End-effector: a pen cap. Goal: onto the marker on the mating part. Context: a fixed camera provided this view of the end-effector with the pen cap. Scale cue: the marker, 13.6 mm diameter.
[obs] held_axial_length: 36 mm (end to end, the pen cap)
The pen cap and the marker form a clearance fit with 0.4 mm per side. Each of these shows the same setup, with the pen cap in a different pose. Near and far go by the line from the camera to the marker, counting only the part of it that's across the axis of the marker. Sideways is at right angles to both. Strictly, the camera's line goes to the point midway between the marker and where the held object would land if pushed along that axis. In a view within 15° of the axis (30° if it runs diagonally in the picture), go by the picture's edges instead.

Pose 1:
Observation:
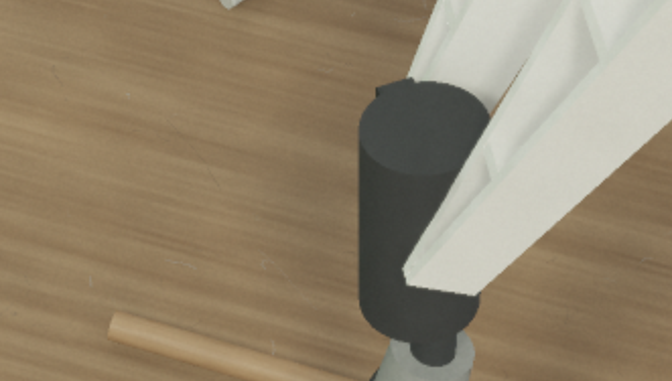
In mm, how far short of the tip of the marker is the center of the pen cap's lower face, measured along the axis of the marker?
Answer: 4.2 mm

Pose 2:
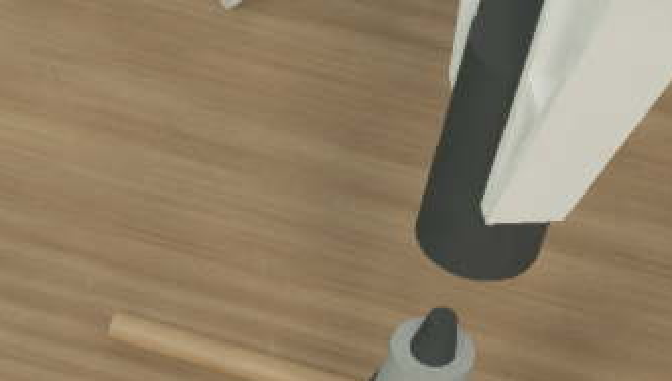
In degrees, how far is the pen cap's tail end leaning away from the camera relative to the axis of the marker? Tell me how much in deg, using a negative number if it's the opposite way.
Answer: +3
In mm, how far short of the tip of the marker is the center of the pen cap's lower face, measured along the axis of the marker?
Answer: 20.4 mm

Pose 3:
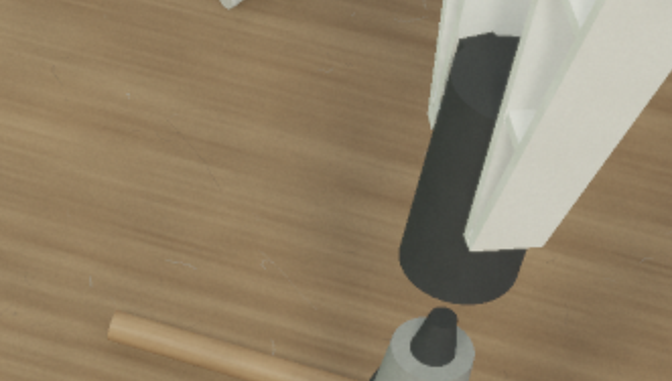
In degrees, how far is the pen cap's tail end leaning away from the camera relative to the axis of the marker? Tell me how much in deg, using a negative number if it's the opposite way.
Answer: +1
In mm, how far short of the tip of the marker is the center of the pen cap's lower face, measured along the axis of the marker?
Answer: 7.9 mm
